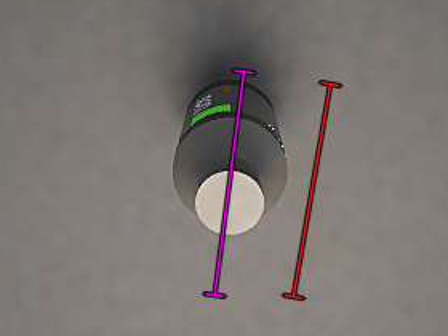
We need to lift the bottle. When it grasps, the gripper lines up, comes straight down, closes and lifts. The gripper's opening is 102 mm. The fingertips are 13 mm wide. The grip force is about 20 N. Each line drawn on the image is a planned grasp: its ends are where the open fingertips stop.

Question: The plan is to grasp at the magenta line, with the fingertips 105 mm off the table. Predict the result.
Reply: It's held firmly, and lifts cleanly.
